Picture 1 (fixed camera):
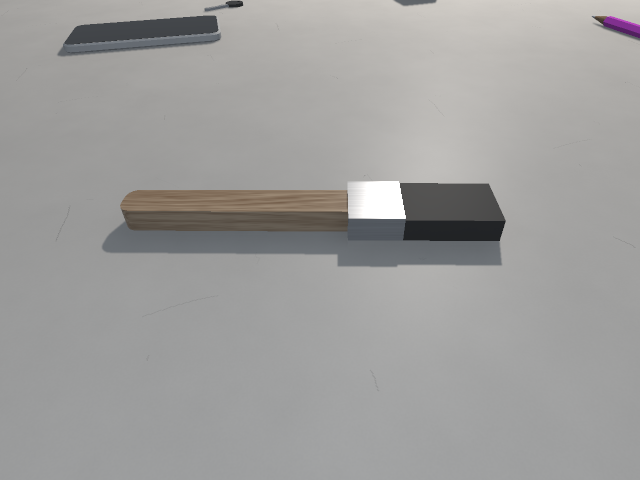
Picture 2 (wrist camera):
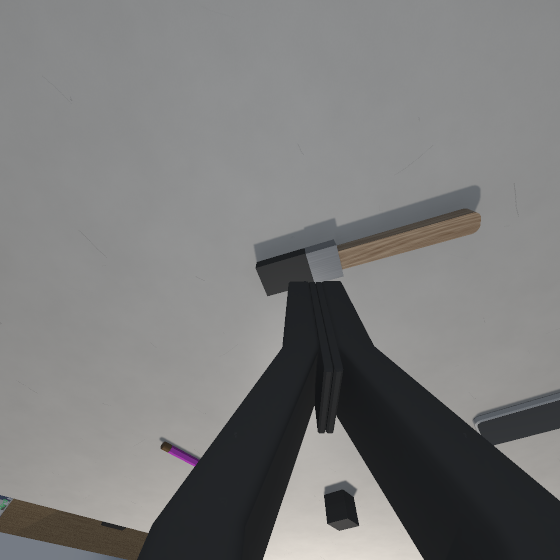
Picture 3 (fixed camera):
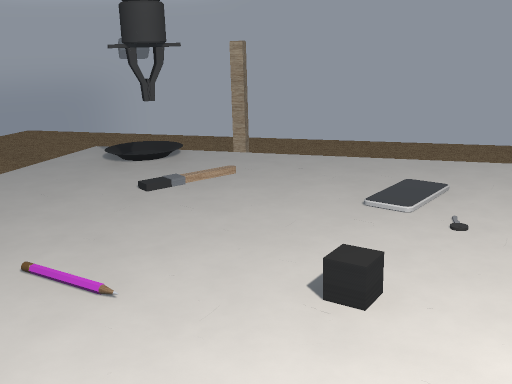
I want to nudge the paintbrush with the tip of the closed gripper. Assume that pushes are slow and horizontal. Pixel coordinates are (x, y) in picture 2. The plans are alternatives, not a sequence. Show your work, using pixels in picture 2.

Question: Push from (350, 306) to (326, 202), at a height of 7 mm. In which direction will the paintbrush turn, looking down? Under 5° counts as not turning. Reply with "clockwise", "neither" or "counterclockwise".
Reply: Center of mass: (348, 255)
Looking along the push, its line passes 8 mm left of the center of mass.
Pushing on the left turns it clockwise.
Answer: clockwise

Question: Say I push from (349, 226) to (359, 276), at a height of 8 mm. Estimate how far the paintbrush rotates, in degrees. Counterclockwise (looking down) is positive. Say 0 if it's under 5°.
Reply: Center of mass: (348, 255)
Looking along the push, its line passes 5 mm left of the center of mass.
Pushing on the left turns it clockwise.
Answer: -17

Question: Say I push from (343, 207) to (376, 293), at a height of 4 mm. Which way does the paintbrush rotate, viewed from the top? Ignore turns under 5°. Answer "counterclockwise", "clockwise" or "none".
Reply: Center of mass: (348, 255)
Looking along the push, its line passes 10 mm left of the center of mass.
Pushing on the left turns it clockwise.
Answer: clockwise
